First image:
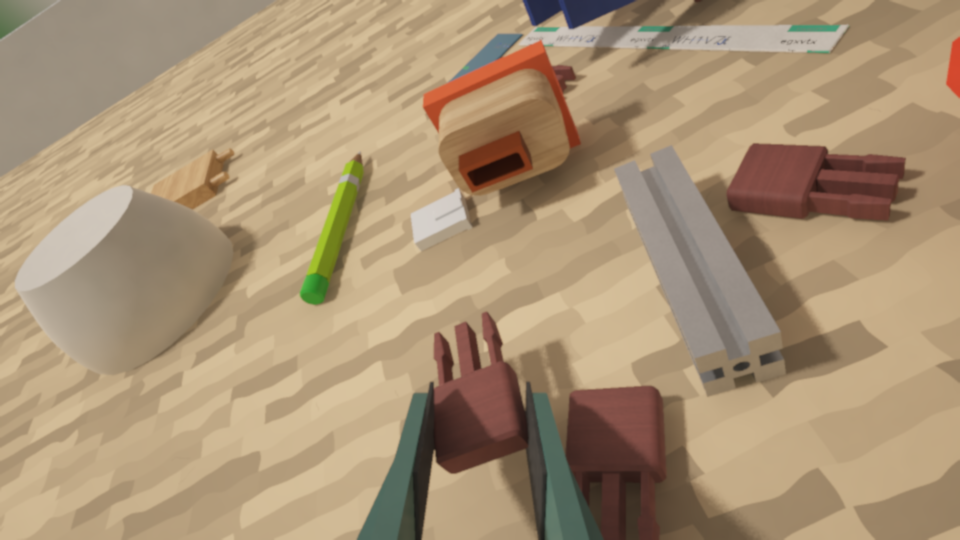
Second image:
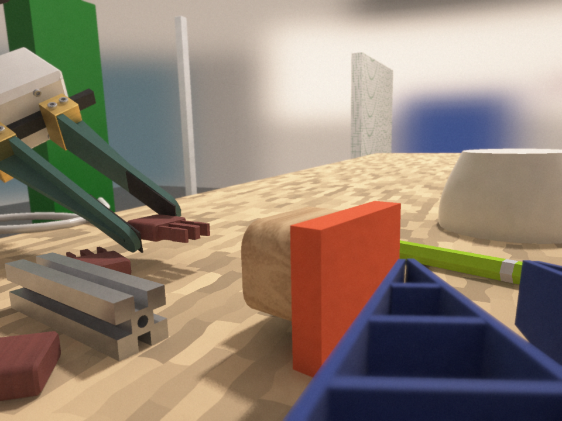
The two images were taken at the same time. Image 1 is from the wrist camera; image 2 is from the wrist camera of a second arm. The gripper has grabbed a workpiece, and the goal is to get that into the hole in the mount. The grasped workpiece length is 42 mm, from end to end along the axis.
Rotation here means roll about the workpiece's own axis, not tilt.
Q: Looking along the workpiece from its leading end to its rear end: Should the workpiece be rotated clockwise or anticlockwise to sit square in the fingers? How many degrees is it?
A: Anticlockwise, 26°
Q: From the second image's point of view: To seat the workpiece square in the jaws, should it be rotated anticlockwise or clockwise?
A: Anticlockwise
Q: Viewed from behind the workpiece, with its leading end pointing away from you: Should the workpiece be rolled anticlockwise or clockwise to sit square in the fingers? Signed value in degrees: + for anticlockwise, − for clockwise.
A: -26
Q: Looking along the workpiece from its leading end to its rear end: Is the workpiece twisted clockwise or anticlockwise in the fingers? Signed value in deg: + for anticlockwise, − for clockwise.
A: -26
